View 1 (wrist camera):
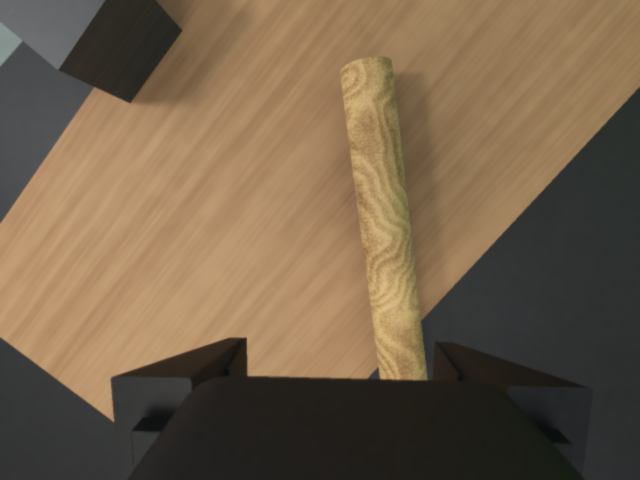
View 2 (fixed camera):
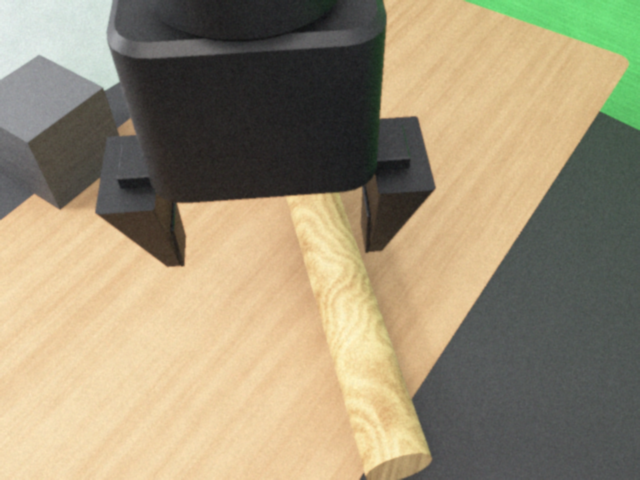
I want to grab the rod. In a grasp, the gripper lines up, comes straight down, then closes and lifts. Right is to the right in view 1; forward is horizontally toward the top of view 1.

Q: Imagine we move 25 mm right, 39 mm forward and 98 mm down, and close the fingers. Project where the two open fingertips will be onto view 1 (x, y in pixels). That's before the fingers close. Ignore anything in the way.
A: (317, 231) and (426, 232)

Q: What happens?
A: It's held firmly, and lifts cleanly.
